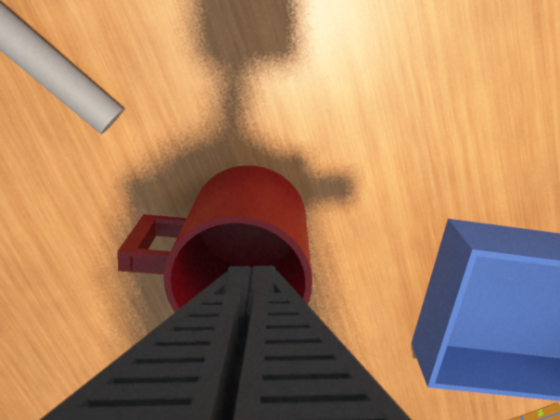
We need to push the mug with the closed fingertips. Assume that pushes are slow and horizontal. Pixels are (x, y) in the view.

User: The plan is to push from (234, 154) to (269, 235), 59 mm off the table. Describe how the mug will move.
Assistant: It slides, and turns clockwise by about 25° (seen from above).
